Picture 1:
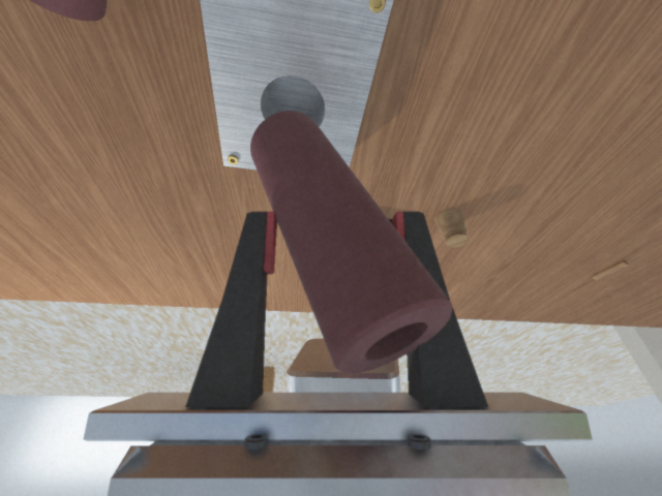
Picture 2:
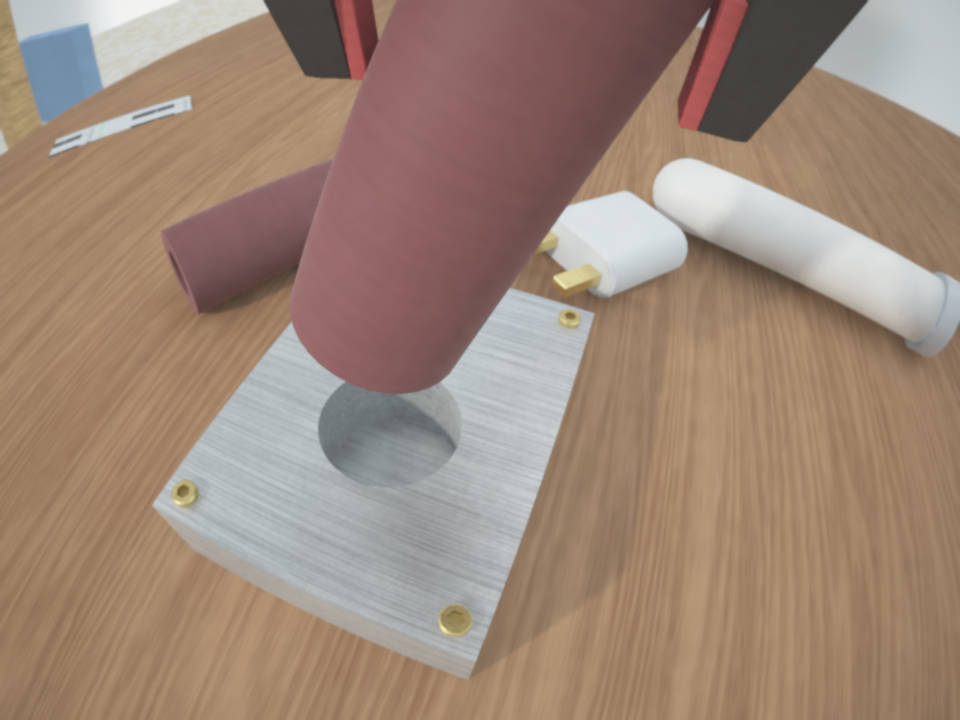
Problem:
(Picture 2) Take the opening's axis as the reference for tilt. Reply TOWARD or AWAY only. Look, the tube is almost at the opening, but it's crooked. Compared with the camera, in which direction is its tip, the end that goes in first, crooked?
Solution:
AWAY
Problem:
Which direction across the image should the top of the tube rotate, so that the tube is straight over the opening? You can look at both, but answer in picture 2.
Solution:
Left
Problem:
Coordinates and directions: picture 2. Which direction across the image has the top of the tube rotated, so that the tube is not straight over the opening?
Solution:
Right
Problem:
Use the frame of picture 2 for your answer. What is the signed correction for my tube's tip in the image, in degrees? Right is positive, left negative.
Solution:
21°
